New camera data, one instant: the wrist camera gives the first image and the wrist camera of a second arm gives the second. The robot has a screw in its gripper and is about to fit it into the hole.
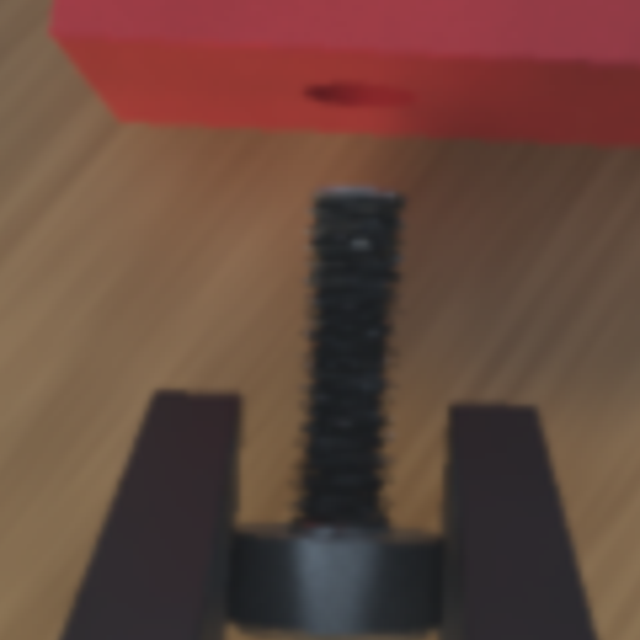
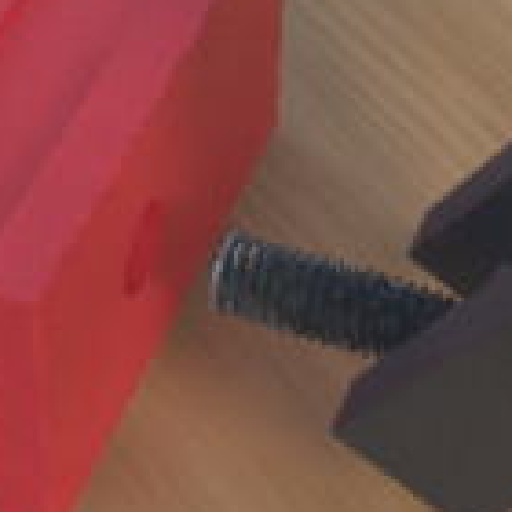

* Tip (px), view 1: (358, 193)
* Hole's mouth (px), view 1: (360, 95)
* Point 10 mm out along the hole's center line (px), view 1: (354, 199)
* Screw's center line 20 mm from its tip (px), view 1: (345, 416)
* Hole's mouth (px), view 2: (143, 248)
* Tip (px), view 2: (223, 270)
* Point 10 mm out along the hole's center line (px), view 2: (227, 272)
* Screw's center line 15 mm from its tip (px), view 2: (351, 308)
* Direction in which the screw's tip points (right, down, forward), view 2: [-0.94, -0.28, 0.17]
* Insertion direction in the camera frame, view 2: [-0.95, -0.28, 0.17]
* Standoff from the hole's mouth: 9.4 mm
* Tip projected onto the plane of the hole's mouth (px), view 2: (144, 248)
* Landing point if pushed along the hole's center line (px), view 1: (363, 96)
